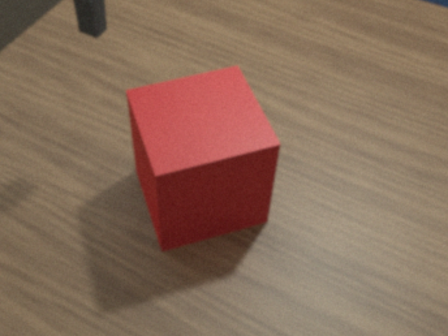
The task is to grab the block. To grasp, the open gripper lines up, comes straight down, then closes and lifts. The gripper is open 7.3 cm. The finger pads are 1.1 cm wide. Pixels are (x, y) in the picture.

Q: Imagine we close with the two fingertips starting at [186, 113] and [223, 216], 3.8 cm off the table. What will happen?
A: It's held firmly, and lifts cleanly.
